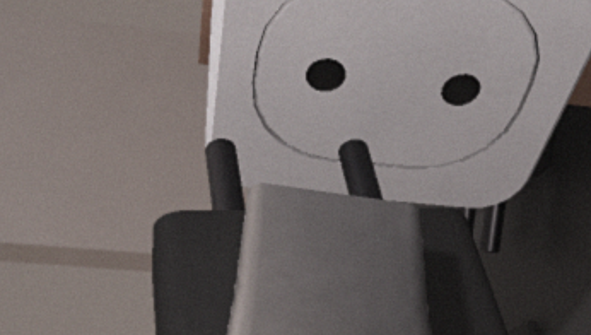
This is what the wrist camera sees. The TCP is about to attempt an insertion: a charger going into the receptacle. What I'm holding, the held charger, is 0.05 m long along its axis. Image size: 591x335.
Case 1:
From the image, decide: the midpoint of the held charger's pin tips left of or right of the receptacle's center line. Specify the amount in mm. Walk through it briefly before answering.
Leading end at (287, 148), receptacle at (394, 82)
Gap along the axis ≈ 3.5 mm
Pushed straight in, it lands at (286, 131)
Its miss has a component of 111.4 px left
Scale that way ≈ 7.14 px/mm
Offset = 111.4 / 7.14 = 15.6 mm
So: 15.6 mm left
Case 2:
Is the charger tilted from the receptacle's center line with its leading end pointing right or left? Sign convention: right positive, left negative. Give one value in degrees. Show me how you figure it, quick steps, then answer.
Leading end at (287, 148)
10 mm back along its center line: (298, 198)
If it were straight, that would be at (289, 198)
The difference has a component of 8.5 px right
At about 7.43 px/mm, that's 8.5 / 7.43 = 1.1 mm
Its back end leans asin(1.1 / 10) = 6° that way, so its leading end points left
So: -6
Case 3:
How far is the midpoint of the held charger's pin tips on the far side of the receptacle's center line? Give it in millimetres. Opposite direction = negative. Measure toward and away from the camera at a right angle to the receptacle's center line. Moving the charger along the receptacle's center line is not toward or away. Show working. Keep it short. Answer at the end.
Leading end at (287, 148), receptacle at (394, 82)
Gap along the axis ≈ 3.5 mm
Pushed straight in, it lands at (286, 131)
Its miss has a component of 37.1 px away from the camera
Scale that way ≈ 5.63 px/mm
Offset = 37.1 / 5.63 = 6.6 mm
So: 6.6
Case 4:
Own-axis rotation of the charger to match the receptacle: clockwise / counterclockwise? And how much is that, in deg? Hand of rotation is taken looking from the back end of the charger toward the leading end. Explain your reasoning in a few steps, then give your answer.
Across its leading end, its midline runs from (205, 147) to (366, 148)
Matched to the receptacle, that would run from (205, 146) to (366, 149)
So it's rolled about 1° counterclockwise
So: 1° clockwise
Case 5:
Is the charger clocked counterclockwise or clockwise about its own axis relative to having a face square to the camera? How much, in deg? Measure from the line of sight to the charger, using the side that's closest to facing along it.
16° clockwise
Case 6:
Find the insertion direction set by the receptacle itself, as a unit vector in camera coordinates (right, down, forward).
[-0.04, -0.79, 0.61]
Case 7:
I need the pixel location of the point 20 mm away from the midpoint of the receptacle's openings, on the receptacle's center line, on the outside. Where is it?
(410, 186)
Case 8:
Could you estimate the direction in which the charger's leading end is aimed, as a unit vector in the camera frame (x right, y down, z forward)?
[-0.16, -0.79, 0.59]
